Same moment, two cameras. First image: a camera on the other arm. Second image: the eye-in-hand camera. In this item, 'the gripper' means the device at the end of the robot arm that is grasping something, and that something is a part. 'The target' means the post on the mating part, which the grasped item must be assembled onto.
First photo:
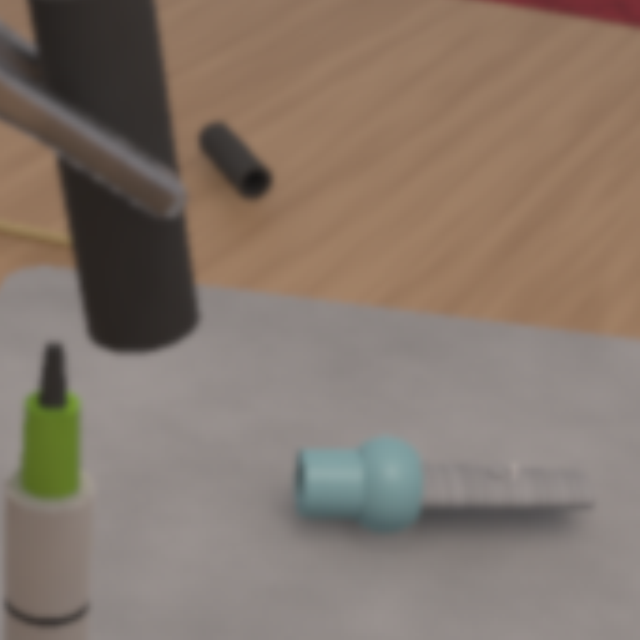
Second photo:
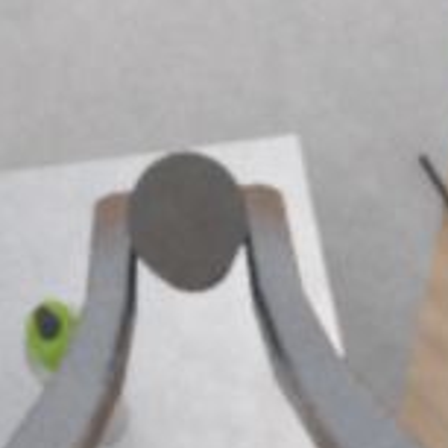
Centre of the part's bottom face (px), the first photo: [143, 325]
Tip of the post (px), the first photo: [54, 346]
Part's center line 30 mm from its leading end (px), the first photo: [104, 80]
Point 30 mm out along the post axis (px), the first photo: [61, 129]
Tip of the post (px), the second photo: [41, 314]
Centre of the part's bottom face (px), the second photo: [192, 242]
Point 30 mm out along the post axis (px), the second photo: [10, 262]
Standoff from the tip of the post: 0.015 m
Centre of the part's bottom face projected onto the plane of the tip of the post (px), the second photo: [194, 269]
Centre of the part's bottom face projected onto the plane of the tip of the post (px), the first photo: [136, 437]
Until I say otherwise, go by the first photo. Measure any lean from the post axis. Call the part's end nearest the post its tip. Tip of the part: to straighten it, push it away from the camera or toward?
Toward
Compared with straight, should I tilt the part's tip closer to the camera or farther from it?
Closer to the camera.
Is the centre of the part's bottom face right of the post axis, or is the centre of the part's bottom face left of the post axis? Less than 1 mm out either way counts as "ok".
Right
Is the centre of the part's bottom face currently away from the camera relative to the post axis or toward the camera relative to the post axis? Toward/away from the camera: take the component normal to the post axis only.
Toward
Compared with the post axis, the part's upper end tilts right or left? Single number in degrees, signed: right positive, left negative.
-11
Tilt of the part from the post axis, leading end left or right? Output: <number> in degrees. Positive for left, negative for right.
-11
